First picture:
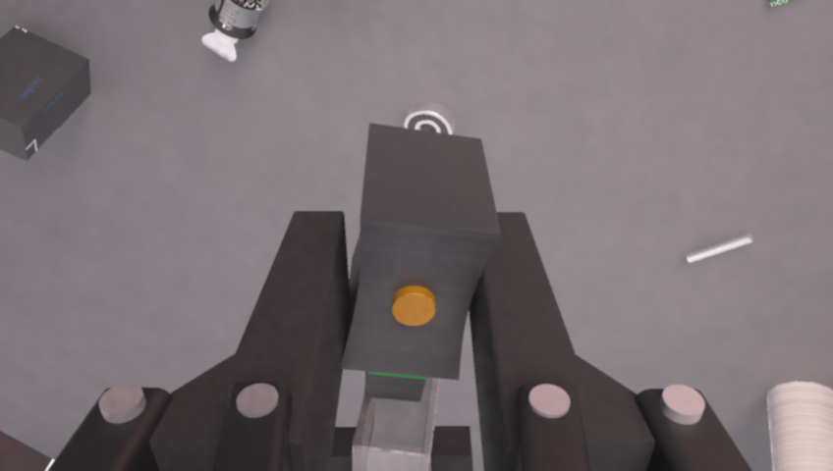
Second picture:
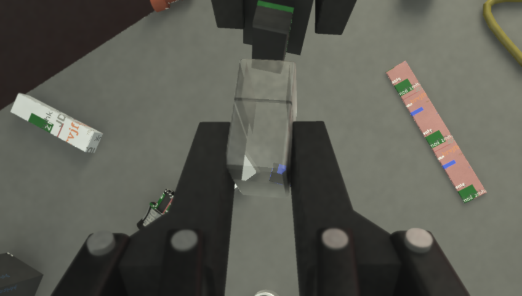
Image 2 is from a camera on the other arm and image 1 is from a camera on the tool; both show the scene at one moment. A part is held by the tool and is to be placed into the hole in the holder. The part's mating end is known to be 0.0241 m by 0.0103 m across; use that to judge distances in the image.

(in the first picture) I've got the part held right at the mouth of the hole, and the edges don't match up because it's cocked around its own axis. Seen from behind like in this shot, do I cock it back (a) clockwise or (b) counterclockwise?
a
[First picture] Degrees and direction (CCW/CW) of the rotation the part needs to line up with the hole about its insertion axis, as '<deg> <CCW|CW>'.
7.7 CW
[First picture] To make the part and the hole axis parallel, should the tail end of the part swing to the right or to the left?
left
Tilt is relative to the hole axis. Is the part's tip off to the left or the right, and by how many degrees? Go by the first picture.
The left, 5.8°
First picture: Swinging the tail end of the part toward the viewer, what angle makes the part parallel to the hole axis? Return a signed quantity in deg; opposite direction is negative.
-0.9
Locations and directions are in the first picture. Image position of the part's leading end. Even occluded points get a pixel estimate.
(392, 353)
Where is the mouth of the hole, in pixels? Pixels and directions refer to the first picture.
(401, 393)
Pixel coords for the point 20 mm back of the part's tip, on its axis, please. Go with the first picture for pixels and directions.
(408, 276)
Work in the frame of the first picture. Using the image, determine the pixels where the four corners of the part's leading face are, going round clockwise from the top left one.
(370, 311), (416, 316), (418, 402), (364, 397)
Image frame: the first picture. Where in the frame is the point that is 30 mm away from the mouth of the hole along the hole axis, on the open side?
(408, 280)
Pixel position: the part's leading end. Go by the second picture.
(267, 52)
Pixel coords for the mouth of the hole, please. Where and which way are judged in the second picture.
(271, 85)
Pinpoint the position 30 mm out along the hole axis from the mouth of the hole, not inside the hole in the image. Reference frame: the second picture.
(280, 2)
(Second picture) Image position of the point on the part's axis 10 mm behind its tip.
(274, 25)
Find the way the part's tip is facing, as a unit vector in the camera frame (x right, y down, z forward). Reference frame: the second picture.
[-0.20, 0.93, -0.31]
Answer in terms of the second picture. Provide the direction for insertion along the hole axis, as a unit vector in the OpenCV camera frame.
[-0.10, 0.94, -0.33]
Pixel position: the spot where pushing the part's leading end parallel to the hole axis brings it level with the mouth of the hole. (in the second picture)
(263, 85)
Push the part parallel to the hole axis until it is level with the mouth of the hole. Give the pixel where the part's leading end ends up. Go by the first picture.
(390, 392)
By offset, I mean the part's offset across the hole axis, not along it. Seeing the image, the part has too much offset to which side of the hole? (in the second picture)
The left
